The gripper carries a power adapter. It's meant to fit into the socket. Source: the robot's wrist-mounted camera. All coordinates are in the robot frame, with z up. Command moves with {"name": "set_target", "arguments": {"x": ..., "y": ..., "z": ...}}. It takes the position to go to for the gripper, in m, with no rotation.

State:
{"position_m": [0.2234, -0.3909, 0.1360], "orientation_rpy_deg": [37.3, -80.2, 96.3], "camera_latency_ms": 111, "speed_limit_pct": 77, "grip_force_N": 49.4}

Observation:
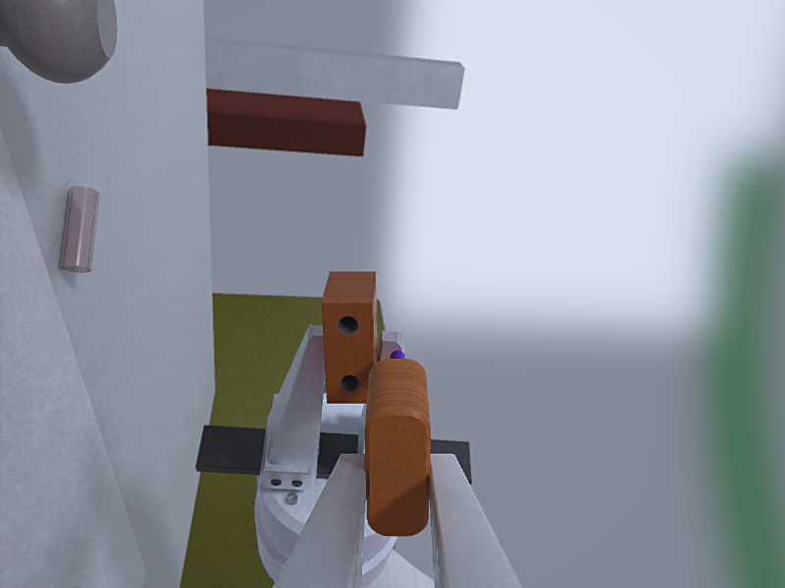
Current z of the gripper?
0.1360 m
